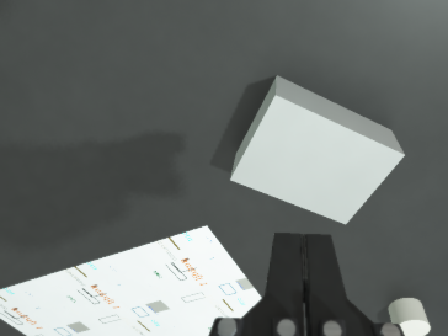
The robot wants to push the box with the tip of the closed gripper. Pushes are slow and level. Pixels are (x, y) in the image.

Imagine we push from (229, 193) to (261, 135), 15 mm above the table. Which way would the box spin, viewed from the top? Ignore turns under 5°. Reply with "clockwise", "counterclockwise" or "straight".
clockwise
